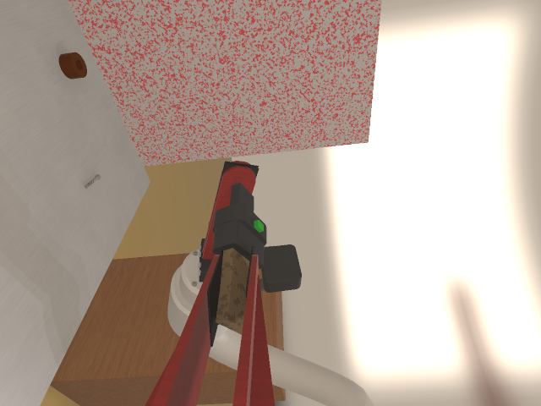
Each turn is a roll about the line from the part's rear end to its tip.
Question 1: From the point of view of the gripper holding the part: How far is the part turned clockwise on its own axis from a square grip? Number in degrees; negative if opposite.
-28.8
